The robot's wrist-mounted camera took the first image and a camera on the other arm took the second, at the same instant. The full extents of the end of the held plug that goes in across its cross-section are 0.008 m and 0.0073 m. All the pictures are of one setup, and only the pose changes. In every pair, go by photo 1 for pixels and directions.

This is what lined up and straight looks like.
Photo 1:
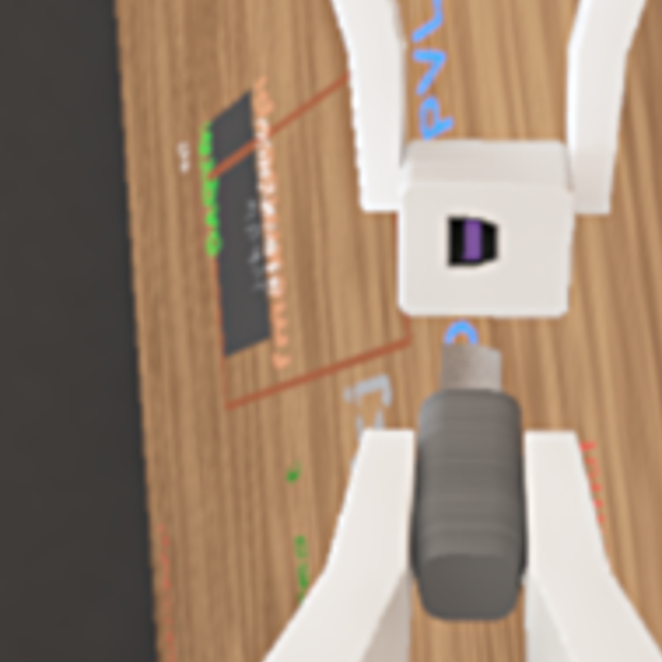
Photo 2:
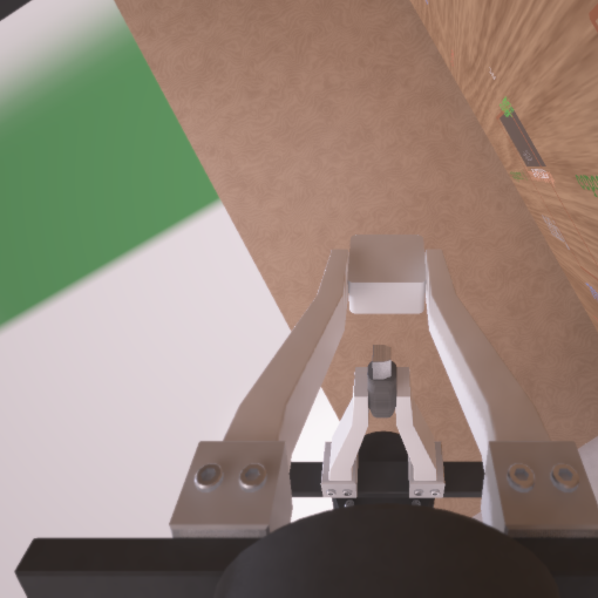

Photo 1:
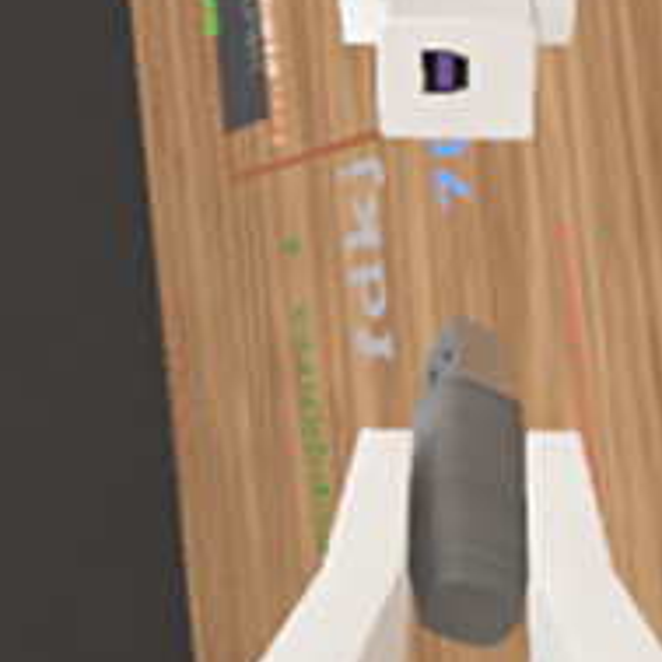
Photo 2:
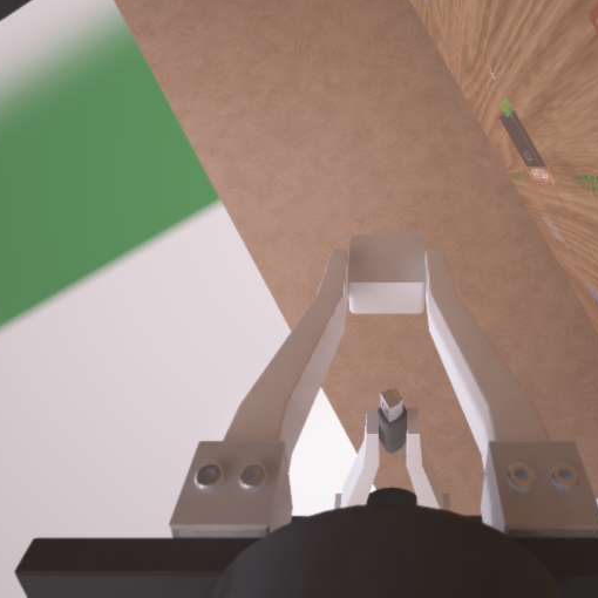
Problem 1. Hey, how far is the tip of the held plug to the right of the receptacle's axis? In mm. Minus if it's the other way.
4
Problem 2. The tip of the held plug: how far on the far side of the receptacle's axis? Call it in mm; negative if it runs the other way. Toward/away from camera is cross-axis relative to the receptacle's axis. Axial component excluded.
0
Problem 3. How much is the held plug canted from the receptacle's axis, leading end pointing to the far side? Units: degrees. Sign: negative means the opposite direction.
-0.7

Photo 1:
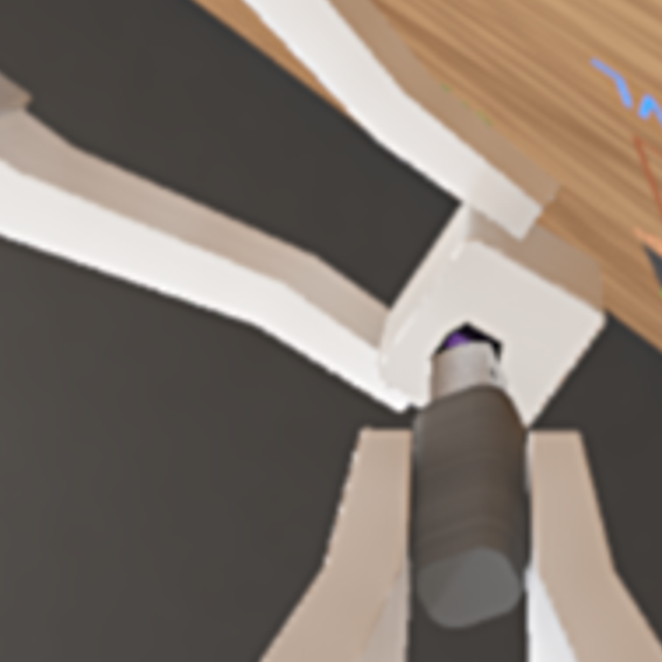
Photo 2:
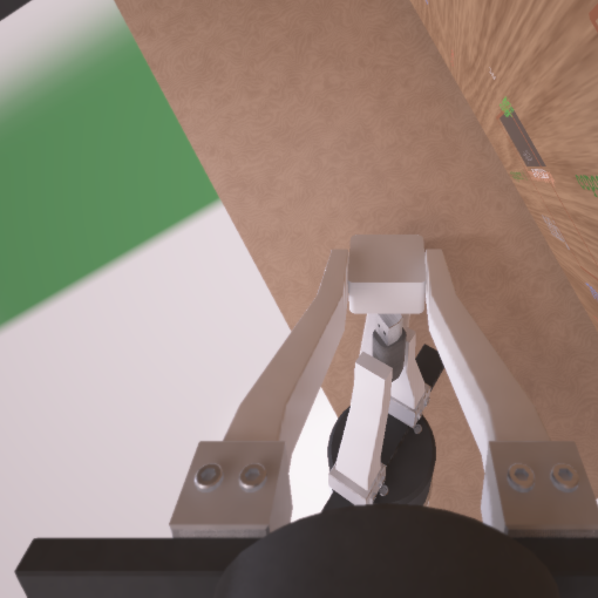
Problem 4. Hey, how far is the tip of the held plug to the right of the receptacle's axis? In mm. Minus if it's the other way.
0
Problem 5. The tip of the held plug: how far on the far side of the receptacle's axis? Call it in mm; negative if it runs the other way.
-3
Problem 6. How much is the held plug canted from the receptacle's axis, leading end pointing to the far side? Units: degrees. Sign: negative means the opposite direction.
-3.0

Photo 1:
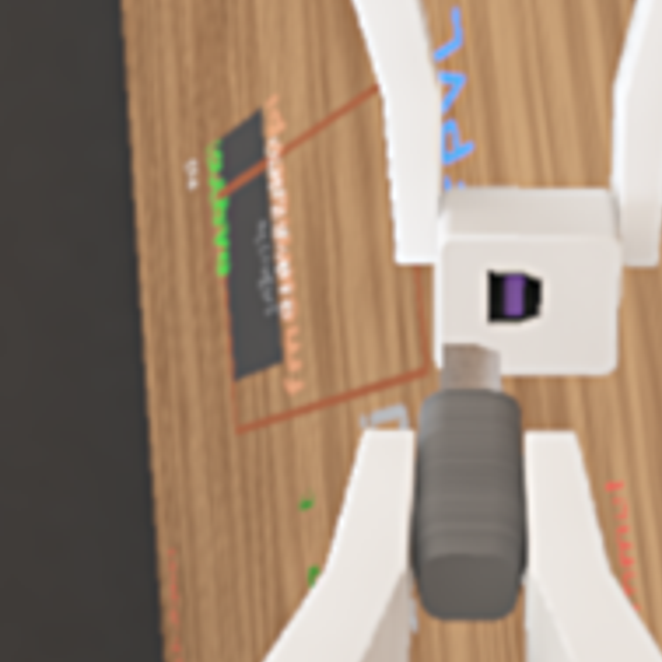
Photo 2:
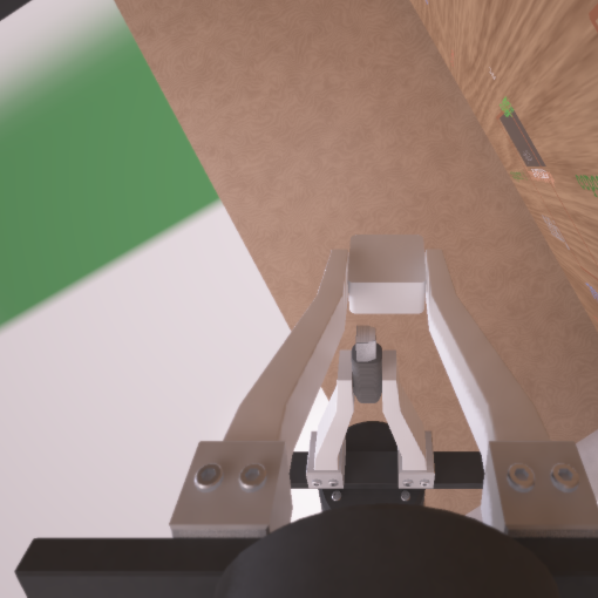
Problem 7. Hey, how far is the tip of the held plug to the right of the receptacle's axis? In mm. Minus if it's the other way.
-6
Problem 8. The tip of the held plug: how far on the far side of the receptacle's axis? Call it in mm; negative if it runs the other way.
-2
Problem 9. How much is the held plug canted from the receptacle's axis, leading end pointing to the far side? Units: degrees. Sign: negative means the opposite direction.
0.0

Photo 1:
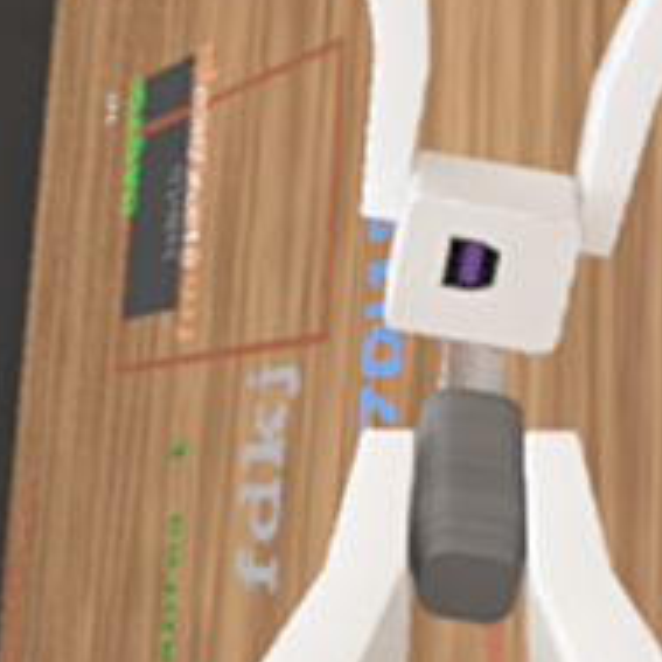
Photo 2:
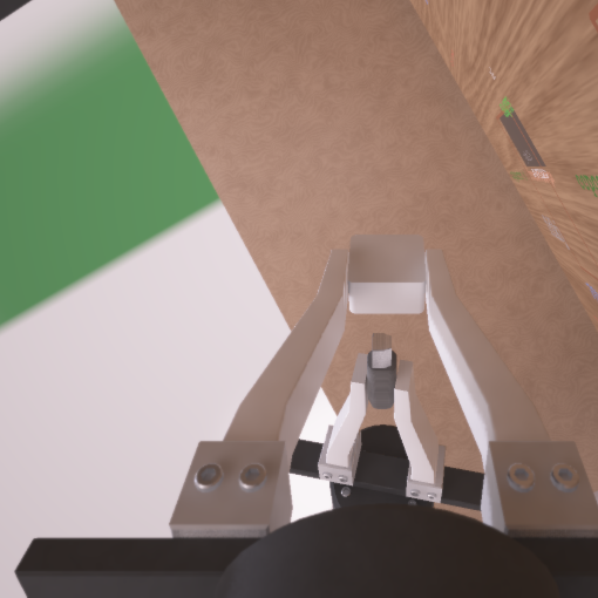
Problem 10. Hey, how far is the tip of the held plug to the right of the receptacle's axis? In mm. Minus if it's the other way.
0
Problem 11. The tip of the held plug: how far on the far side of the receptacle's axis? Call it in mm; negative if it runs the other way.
0
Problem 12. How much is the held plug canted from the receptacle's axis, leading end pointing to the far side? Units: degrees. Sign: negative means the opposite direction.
0.0
